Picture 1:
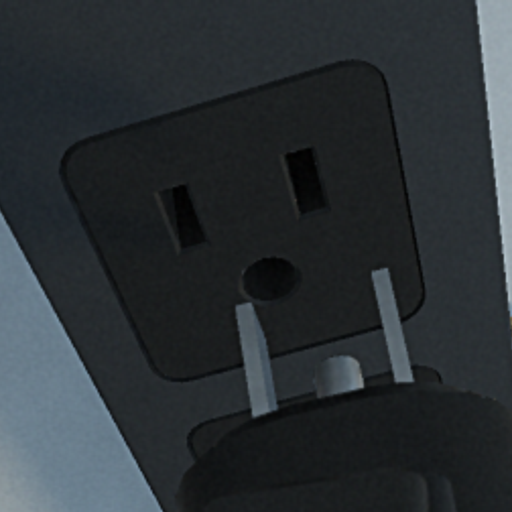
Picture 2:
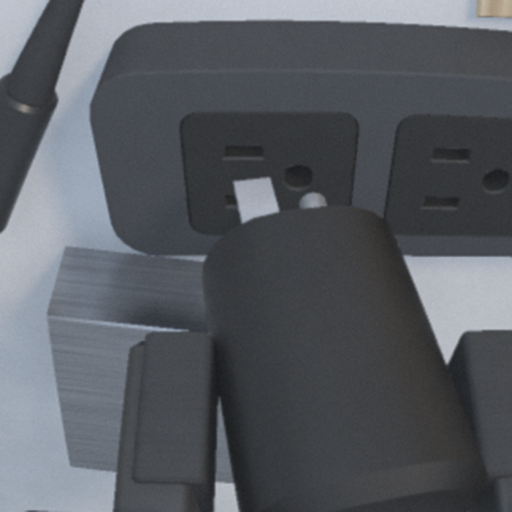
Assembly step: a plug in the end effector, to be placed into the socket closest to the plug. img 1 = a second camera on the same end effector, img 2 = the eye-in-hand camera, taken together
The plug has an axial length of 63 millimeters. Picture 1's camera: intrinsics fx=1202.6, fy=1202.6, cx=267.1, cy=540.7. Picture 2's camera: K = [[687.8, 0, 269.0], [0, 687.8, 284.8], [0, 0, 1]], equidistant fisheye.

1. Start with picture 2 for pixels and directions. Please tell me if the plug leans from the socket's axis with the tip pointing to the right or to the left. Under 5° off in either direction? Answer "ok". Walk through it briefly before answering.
Tip at (279, 204)
50 mm back along its center line: (347, 451)
If it were straight, that would be at (283, 450)
The difference has a component of 64.8 px to the right
At about 7.31 px/mm, that's 64.8 / 7.31 = 8.9 mm
Its rear end leans asin(8.9 / 50) = 10° that way, so its tip points to the left
=> Left
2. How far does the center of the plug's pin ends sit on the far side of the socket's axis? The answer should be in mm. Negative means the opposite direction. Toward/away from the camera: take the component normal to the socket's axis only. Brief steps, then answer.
Picture 2: tip at (279, 204), socket at (269, 177)
Picture 1: tip at (325, 333), socket at (256, 240)
Let g be the gap along the axis, d the offset away from picture 2's camera, and s the offset to the right in picture 2
s ≈ 2.0 mm
In picture 2 it looks 4.9 mm out along the axis: 0.63 g + 0.78 d - 0.01 s = 4.9
In picture 1 it looks 4.8 mm across the axis (right is positive): -0.99 d + 0.1 s = 4.8
Solving: g = 13.6 mm, d = -4.6 mm
=> -4.6
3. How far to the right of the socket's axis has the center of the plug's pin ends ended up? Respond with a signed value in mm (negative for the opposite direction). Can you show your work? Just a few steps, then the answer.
Tip at (279, 204), socket at (269, 177)
Gap along the axis ≈ 13.5 mm
Pushed straight in, it lands at (279, 159)
Its miss has a component of 10.0 px to the right
Scale that way ≈ 5.03 px/mm
Offset = 10.0 / 5.03 = 2.0 mm
=> 2.0
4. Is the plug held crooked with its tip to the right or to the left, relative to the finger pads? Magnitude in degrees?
10° left
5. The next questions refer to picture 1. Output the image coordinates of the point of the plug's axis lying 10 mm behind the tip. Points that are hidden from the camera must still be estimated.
(342, 421)
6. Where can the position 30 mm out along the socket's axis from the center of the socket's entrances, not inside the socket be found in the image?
(301, 463)
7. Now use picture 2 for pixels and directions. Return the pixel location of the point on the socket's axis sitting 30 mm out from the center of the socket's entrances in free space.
(269, 288)
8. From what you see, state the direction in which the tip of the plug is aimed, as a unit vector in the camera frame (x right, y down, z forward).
[-0.18, -0.75, 0.63]
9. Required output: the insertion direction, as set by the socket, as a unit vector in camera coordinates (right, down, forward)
[0.00, -0.74, 0.67]
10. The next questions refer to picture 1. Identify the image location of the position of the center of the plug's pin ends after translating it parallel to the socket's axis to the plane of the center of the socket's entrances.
(304, 242)
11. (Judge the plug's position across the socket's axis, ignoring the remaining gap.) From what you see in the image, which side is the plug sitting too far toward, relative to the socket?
The right
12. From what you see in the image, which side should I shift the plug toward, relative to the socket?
The left
